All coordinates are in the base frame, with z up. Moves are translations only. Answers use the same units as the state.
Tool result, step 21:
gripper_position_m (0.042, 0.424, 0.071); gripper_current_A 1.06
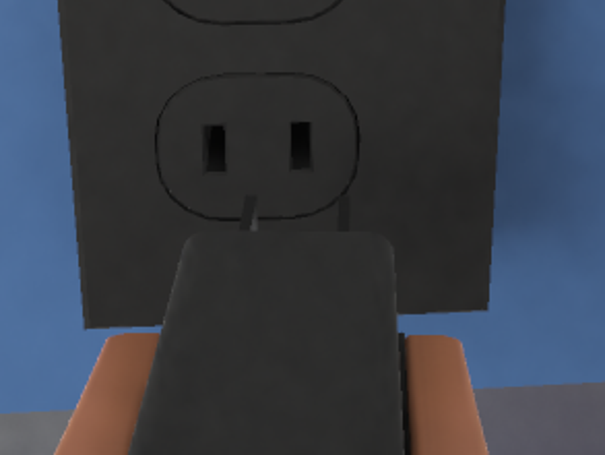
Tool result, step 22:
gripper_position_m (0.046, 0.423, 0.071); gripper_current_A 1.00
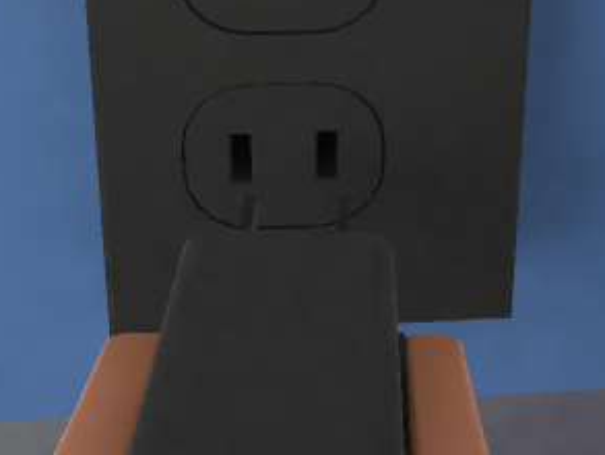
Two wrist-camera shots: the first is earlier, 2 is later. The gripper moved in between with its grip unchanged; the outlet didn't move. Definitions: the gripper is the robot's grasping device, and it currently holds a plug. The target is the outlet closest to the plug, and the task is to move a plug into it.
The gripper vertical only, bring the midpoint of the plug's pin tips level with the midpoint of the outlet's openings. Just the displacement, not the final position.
(0.000, 0.000, -0.013)
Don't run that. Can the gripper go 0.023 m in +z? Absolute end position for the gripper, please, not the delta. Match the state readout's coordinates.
(0.046, 0.423, 0.094)
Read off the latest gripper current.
1.00 A
